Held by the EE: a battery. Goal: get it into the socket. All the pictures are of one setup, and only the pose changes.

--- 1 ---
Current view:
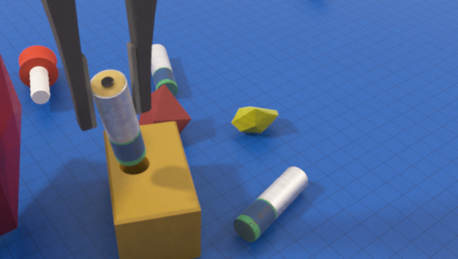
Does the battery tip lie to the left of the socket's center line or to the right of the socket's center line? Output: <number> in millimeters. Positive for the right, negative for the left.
-1.3

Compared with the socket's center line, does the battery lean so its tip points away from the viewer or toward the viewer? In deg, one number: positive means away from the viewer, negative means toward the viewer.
14

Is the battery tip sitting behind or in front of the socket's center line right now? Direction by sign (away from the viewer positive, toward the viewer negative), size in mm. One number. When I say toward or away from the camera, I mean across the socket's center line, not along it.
-9.0

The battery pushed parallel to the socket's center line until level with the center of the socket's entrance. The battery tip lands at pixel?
[133, 177]

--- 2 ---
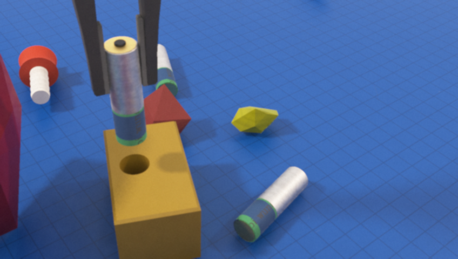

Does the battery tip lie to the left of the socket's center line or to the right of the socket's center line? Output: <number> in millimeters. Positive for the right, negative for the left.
0.0

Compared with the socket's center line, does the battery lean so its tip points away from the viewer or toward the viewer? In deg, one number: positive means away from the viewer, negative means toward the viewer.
0

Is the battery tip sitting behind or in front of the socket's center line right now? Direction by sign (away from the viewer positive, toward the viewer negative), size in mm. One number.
0.1

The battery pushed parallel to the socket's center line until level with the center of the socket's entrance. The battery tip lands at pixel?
[134, 164]
